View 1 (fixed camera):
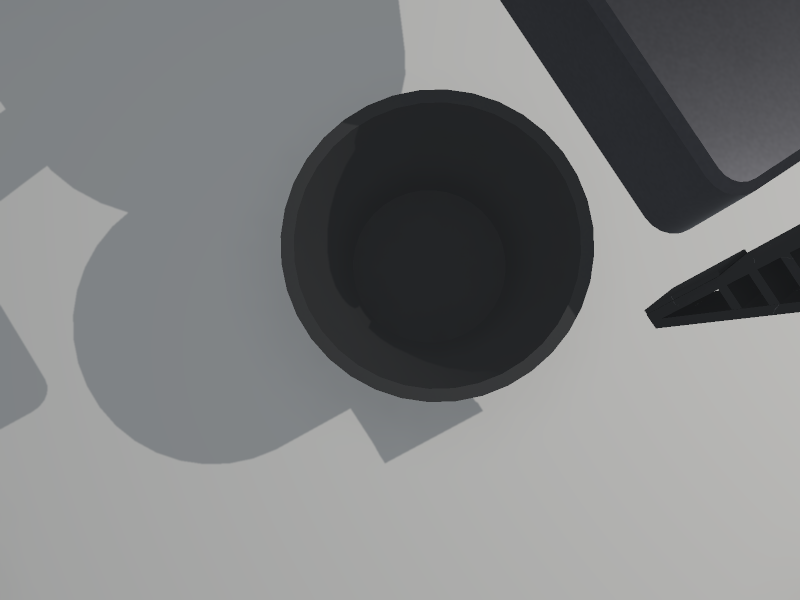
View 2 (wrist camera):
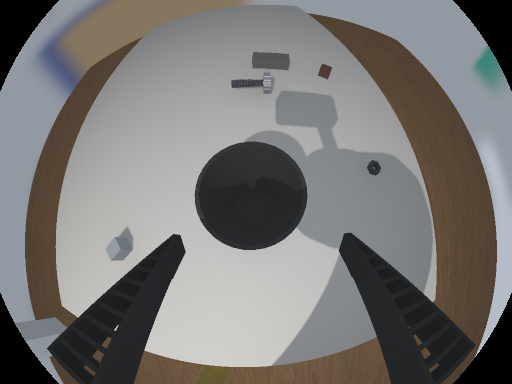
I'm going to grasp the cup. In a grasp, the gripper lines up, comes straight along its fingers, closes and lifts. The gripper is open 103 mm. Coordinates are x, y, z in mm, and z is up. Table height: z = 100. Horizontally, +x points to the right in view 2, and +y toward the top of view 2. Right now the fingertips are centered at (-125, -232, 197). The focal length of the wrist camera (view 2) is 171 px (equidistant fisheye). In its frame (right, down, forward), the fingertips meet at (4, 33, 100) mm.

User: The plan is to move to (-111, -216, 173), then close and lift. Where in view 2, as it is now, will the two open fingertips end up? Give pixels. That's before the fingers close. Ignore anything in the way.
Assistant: (214, 224) and (342, 222)

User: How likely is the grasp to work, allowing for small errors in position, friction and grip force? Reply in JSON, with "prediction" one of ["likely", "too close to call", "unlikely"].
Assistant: {"prediction": "unlikely"}
